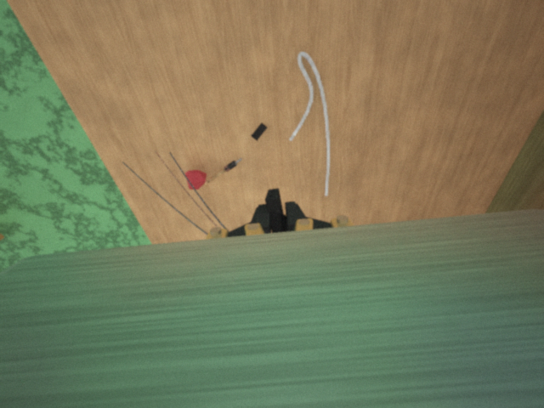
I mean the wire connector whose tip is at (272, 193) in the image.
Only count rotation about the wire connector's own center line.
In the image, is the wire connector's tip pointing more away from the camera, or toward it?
Toward

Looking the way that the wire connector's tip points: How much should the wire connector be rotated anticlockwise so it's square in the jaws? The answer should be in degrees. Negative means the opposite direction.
-8
